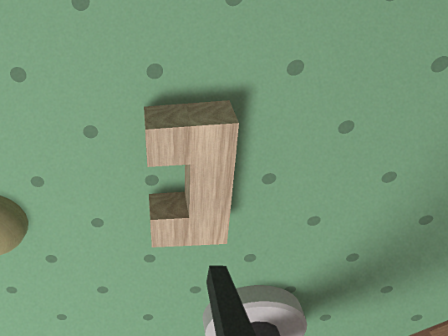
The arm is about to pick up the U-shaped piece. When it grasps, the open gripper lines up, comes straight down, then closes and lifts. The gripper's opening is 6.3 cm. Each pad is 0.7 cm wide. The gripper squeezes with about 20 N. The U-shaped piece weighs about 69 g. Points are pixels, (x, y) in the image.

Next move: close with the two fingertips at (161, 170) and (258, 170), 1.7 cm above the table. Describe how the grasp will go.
It's held firmly, and lifts cleanly.
